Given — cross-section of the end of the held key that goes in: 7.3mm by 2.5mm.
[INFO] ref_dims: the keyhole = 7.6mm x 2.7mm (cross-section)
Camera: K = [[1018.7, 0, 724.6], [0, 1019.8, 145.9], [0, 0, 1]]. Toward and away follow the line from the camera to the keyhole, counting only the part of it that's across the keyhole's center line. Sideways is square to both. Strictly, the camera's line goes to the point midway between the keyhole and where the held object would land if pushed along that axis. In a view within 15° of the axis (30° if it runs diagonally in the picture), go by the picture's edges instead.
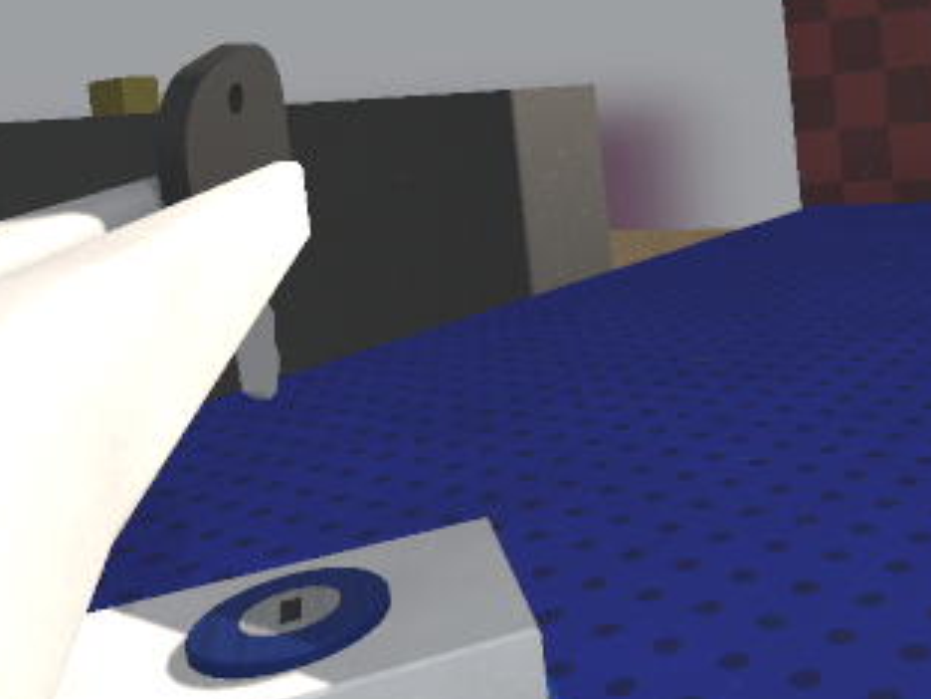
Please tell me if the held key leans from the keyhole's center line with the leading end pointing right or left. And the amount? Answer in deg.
Right, 1.2°

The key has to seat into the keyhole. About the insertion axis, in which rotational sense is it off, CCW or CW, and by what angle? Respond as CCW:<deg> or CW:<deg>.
CW:22.3

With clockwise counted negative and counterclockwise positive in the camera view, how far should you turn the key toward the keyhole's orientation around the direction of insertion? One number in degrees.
+22.3°

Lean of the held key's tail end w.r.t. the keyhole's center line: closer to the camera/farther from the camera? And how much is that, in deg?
Closer, 20.3°

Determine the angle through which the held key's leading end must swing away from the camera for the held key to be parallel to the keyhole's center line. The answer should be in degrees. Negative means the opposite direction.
-20.3

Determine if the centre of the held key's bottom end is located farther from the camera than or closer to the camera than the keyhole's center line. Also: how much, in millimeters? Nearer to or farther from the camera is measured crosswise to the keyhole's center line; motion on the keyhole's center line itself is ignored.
Farther, 0.7 mm

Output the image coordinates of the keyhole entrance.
(290, 610)

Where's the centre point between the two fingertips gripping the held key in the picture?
(258, 198)

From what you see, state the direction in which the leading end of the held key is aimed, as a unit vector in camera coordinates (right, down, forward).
[-0.04, 0.93, 0.37]

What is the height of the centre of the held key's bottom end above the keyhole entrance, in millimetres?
30.9 mm

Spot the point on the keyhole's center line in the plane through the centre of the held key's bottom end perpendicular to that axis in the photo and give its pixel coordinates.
(264, 394)

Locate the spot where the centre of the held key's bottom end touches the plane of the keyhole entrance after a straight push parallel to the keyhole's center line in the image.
(290, 608)

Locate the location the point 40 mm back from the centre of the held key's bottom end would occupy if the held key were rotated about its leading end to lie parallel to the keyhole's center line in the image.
(231, 108)

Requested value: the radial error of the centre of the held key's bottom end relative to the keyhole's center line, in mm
0.7 mm
